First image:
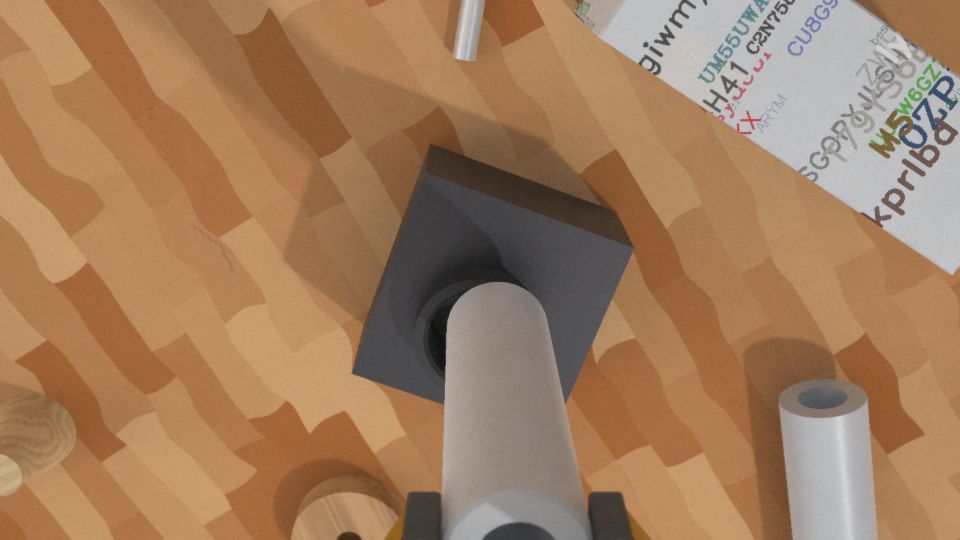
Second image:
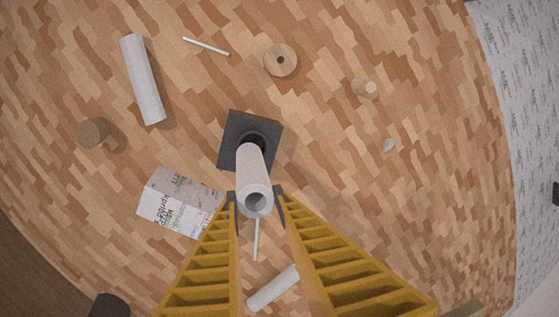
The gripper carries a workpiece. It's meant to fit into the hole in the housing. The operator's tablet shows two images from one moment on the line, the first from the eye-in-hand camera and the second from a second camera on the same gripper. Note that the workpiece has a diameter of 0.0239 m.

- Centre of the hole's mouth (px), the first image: x=477, y=340
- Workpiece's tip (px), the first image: x=497, y=329
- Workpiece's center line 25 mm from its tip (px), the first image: x=501, y=373
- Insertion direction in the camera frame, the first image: [-0.01, -0.32, 0.95]
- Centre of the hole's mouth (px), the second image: x=252, y=147
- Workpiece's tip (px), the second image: x=248, y=155
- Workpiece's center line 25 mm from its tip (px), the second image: x=250, y=164
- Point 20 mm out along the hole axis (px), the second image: x=254, y=153
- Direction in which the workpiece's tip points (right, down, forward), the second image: [-0.15, -0.31, 0.94]
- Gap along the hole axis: 0.0063 m
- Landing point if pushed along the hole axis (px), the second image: x=248, y=153
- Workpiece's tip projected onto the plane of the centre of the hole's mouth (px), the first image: x=496, y=319
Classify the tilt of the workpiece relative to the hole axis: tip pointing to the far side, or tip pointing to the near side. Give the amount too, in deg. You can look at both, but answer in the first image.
0 degrees
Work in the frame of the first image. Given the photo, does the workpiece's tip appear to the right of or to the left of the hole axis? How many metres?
0.0048 m right
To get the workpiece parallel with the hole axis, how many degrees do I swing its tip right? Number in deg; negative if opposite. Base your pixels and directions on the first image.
1
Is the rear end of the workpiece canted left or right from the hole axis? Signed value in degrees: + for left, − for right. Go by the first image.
-1
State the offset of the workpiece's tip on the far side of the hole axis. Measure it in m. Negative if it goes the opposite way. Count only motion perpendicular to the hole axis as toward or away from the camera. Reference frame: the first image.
-0.0052
